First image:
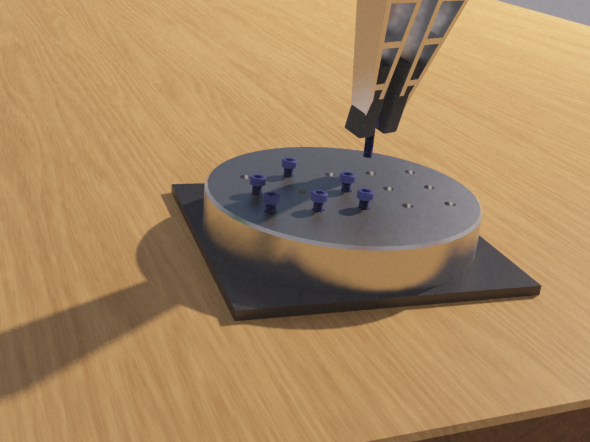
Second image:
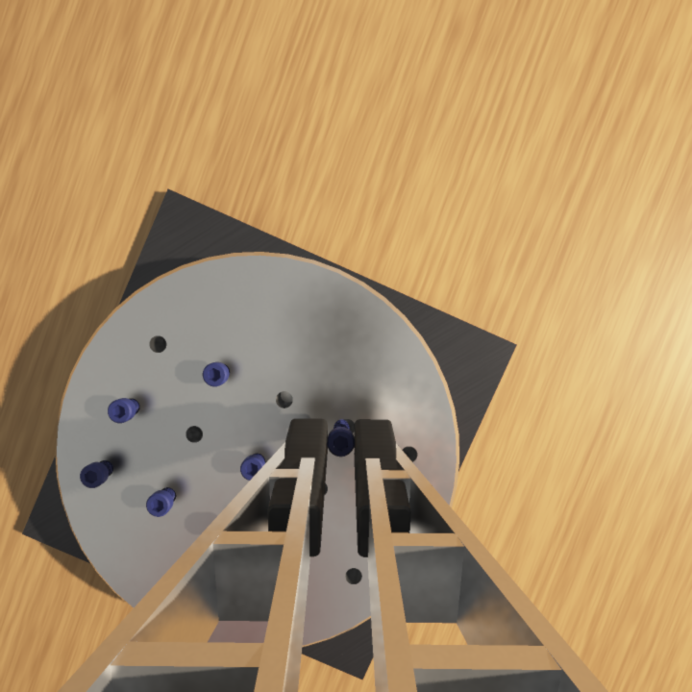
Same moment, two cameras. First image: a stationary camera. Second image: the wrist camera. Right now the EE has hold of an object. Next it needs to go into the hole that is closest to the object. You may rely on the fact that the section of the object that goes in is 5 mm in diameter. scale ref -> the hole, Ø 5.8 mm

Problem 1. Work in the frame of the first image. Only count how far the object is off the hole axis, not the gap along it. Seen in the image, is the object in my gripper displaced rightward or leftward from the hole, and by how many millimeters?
Leftward, 2.7 mm
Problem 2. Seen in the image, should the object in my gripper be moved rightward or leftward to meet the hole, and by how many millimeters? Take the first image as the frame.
Rightward, 2.7 mm
